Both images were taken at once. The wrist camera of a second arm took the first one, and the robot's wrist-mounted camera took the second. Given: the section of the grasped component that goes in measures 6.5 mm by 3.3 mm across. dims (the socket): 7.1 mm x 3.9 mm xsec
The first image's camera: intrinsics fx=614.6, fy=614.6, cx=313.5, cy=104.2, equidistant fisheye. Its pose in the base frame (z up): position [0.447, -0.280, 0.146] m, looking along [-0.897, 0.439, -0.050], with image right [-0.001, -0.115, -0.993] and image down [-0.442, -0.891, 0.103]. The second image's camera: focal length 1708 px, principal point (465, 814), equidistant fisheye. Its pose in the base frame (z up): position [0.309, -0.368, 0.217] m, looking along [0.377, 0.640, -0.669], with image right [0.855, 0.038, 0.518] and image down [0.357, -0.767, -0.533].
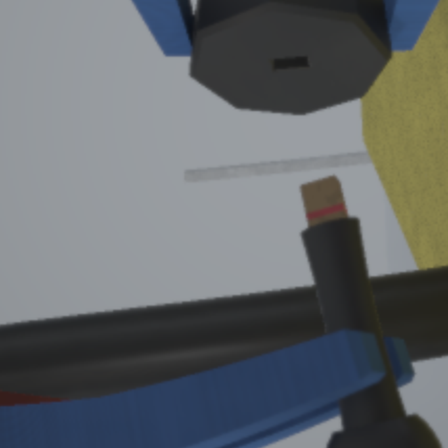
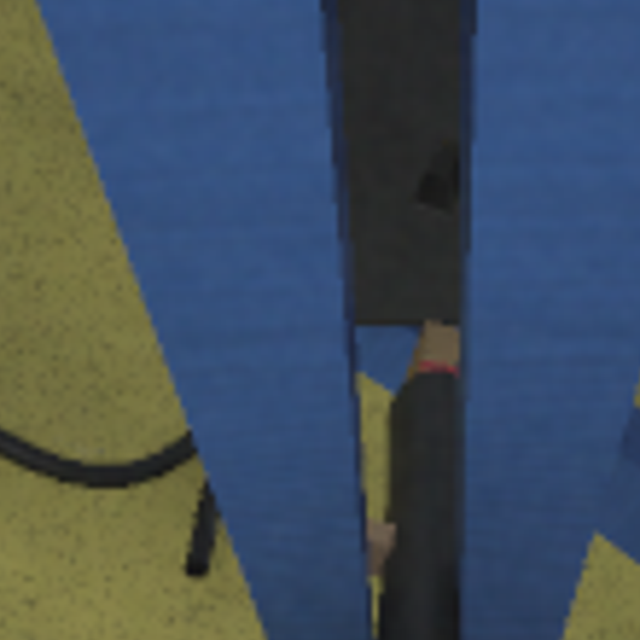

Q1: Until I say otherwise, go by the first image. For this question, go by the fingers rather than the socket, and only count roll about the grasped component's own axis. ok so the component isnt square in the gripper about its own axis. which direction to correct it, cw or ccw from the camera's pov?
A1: ccw
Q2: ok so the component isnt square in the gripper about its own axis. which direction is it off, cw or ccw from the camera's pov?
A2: cw
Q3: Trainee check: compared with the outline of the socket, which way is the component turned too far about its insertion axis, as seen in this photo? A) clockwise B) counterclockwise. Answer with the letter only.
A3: B
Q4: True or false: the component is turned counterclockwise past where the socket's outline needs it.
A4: True
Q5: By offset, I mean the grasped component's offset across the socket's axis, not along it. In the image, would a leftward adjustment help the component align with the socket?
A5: Yes
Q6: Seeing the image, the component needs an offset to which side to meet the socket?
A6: The left
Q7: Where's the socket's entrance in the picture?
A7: (290, 64)
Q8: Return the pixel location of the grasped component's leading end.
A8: (319, 182)
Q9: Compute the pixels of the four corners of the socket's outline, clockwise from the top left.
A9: (270, 60), (307, 56), (309, 67), (273, 71)
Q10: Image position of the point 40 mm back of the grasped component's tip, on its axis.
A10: (372, 415)
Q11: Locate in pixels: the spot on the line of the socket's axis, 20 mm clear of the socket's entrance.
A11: (292, 160)
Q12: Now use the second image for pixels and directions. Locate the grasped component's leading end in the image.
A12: (433, 350)
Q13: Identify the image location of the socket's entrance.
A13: (445, 179)
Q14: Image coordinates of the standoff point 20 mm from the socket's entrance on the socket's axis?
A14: (453, 279)
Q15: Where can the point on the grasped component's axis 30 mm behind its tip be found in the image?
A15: (417, 614)
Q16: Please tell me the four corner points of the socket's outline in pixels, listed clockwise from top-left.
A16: (442, 142), (479, 156), (449, 215), (412, 201)
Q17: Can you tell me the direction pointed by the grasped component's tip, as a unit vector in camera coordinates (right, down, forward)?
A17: [0.03, -0.83, 0.55]
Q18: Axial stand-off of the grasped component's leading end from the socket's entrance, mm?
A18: 24.7 mm
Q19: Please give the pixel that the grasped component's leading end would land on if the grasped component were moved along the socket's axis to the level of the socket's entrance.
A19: (427, 219)
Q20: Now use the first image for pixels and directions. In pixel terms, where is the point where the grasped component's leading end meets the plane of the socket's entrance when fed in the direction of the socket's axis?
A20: (314, 61)
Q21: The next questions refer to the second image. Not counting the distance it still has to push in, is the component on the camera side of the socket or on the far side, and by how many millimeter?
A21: On the far side, 4.3 mm.
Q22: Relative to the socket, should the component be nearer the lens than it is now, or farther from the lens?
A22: Nearer
